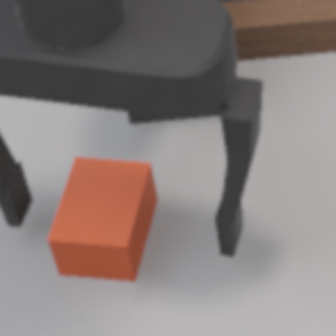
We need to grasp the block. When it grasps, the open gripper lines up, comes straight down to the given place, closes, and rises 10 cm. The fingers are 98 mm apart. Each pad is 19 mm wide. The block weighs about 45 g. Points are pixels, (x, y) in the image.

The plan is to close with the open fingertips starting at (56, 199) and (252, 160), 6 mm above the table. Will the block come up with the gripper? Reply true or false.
false
